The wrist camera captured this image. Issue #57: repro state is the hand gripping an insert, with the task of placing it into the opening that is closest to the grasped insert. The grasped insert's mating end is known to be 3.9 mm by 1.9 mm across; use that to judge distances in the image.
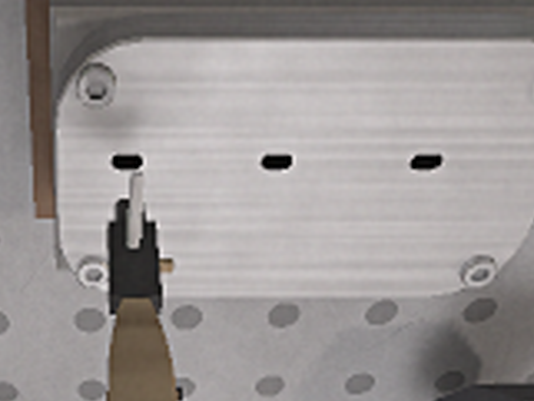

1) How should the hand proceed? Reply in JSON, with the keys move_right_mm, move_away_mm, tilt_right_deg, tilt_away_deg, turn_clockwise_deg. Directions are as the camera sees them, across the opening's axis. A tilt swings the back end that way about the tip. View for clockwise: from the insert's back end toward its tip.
{"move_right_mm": 0.0, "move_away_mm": 0.0, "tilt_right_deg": 0, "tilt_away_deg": 0, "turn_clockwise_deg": 0}
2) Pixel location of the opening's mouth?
(127, 161)
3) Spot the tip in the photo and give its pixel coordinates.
(129, 205)
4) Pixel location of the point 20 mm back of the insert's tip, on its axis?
(135, 304)
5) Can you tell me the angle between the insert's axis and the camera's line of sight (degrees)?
33
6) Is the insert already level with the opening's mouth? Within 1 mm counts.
no
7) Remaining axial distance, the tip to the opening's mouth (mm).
10 mm
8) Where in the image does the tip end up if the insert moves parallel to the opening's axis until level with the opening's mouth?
(127, 161)
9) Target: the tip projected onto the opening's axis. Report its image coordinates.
(129, 205)
